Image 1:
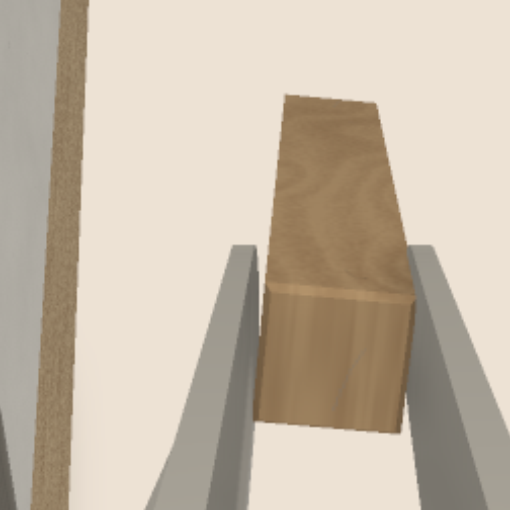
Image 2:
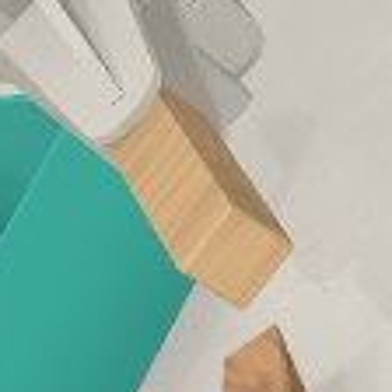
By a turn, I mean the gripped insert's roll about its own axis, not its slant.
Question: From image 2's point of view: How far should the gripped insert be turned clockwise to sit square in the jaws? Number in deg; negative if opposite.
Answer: 6
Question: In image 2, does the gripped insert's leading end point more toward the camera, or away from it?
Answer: Toward
